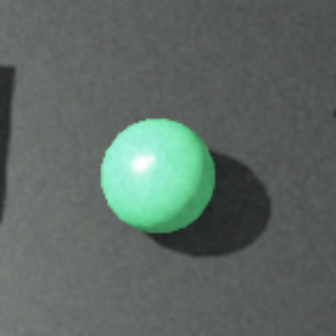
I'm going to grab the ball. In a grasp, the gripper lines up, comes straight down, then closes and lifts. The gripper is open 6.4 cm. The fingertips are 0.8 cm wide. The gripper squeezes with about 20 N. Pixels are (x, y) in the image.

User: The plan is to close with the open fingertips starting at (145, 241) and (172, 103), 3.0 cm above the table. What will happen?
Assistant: It's held firmly, and lifts cleanly.
